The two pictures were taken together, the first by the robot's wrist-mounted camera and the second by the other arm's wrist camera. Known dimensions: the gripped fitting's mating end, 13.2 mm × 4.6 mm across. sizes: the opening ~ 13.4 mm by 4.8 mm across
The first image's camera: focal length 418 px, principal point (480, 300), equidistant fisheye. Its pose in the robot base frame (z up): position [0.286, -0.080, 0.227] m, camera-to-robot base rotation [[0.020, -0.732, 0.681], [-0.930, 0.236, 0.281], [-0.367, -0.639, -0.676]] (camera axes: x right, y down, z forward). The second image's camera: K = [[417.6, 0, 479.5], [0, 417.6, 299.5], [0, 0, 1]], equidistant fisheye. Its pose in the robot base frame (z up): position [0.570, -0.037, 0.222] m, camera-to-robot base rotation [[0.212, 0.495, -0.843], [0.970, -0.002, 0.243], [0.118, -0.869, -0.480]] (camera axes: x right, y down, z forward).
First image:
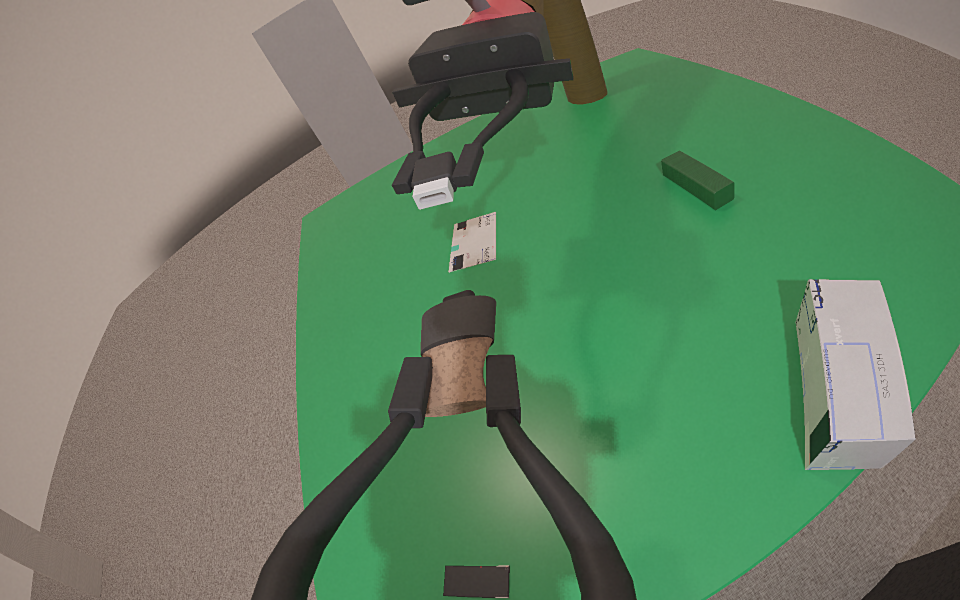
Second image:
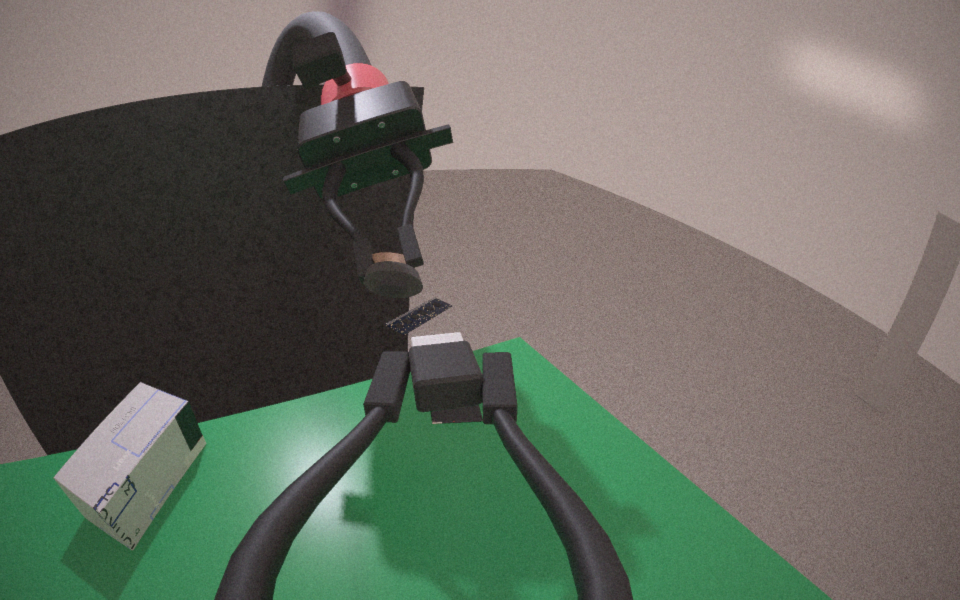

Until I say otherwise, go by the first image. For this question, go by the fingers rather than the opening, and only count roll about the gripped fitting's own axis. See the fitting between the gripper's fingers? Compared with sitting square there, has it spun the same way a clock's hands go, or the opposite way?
It has spun the opposite way to a clock's hands, by 26°.

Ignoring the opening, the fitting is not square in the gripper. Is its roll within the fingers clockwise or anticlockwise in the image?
Anticlockwise

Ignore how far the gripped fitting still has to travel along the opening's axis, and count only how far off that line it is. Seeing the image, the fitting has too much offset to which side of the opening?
The right

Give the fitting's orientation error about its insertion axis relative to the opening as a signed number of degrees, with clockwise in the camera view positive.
-12°

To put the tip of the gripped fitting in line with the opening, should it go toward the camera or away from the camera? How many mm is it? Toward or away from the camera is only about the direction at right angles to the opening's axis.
Away, 3.2 mm

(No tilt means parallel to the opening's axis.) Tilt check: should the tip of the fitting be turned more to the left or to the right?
left
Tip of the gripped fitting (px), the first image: (458, 296)
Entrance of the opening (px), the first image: (432, 198)
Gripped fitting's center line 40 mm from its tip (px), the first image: (453, 396)
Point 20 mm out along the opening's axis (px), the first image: (430, 226)
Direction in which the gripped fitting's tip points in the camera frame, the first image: [0.01, -0.80, 0.60]
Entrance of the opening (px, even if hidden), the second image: (436, 345)
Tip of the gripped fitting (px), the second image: (393, 289)
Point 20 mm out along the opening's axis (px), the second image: (429, 320)
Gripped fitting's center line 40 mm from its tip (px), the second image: (393, 262)
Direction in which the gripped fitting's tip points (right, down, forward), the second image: [0.19, 0.41, -0.89]
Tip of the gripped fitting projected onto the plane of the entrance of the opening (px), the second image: (400, 354)
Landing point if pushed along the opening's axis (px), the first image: (460, 194)

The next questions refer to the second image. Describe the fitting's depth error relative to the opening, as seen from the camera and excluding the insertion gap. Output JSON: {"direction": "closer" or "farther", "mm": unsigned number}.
{"direction": "farther", "mm": 0.7}

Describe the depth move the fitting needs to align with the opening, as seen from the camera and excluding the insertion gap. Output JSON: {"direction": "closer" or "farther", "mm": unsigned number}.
{"direction": "closer", "mm": 0.7}
